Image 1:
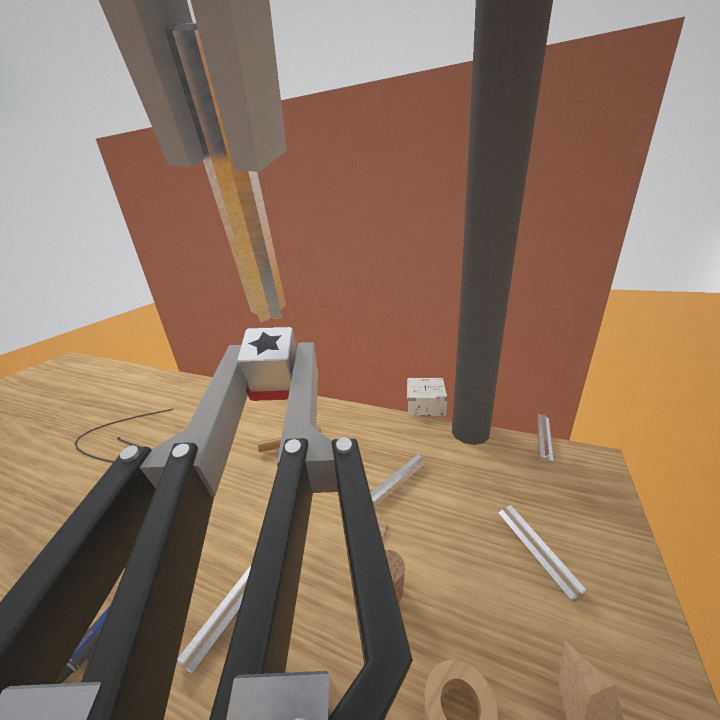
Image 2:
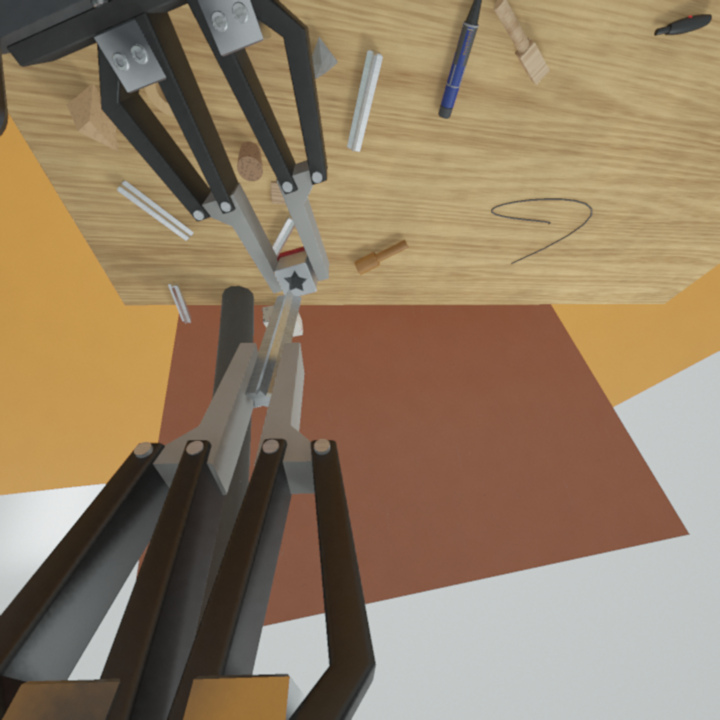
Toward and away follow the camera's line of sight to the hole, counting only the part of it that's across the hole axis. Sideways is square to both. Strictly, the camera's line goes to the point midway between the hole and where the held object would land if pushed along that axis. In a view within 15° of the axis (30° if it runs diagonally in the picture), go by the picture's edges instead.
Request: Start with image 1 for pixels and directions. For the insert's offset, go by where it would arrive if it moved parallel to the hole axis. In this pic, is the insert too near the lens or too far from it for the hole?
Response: Too far
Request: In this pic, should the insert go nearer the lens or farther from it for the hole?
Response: Nearer
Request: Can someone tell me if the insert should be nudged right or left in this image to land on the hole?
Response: It should be nudged left.
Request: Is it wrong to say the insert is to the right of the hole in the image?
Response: No
